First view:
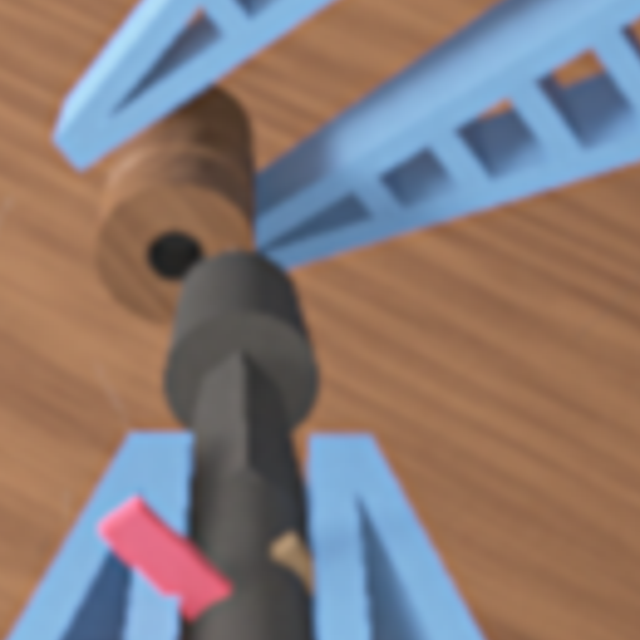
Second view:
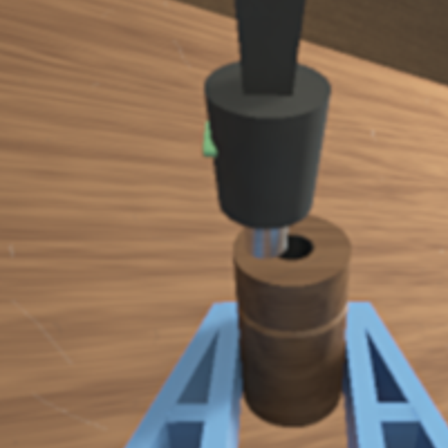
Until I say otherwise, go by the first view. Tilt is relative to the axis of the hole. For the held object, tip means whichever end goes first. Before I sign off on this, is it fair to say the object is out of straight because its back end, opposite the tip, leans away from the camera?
No
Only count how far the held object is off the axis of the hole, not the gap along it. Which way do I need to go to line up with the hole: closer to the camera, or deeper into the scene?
Deeper into the scene.
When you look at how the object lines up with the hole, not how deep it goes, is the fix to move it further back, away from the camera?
Yes
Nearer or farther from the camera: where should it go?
farther
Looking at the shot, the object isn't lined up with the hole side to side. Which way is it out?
Right
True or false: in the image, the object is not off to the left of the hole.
True
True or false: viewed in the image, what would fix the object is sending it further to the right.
False
